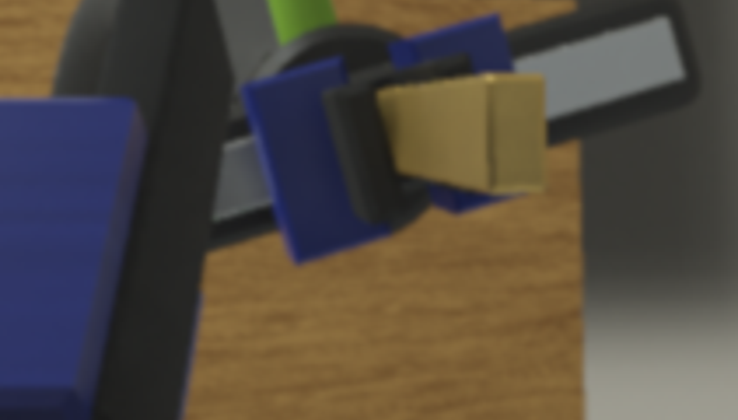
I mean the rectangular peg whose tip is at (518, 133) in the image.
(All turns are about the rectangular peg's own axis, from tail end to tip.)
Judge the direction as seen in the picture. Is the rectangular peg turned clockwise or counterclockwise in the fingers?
clockwise

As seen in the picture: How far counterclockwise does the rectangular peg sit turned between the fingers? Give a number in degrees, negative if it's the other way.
-15

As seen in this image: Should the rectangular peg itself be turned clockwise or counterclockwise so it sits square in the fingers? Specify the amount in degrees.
counterclockwise, 15 deg
